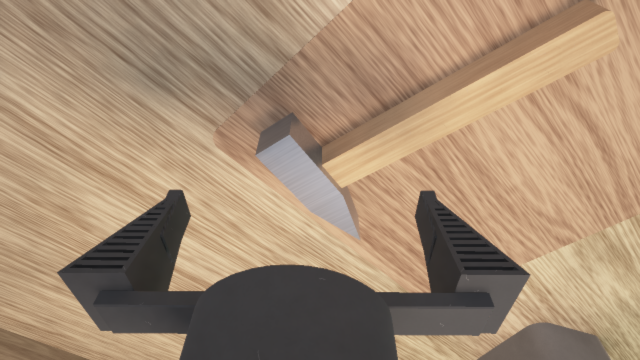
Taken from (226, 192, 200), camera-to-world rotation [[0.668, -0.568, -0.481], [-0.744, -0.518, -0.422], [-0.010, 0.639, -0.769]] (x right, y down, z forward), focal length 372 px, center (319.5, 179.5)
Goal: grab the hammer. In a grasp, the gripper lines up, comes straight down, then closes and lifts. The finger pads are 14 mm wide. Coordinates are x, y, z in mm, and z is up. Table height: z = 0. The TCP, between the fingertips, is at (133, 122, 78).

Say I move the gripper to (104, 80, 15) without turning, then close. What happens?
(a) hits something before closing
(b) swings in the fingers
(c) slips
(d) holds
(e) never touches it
d
